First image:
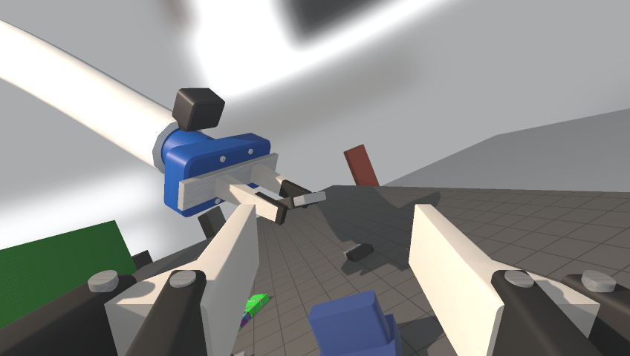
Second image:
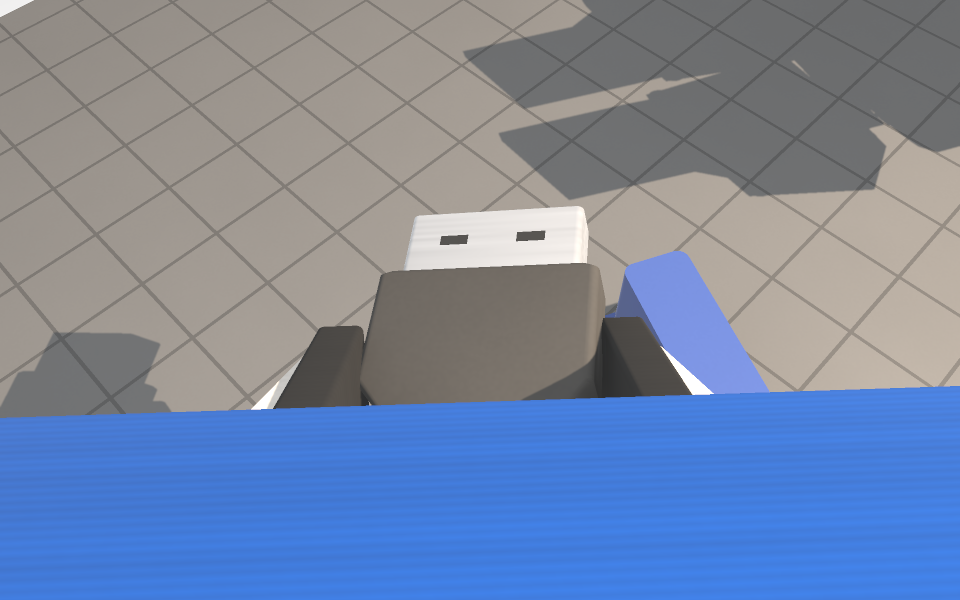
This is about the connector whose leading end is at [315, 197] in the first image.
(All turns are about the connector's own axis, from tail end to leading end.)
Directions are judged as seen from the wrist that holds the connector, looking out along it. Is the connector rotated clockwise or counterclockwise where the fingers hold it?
counterclockwise
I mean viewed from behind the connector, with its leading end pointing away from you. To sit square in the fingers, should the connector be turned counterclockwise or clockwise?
clockwise
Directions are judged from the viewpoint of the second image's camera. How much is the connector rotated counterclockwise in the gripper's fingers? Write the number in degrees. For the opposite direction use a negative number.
13
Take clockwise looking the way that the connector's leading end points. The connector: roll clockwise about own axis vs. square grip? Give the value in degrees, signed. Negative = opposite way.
-13
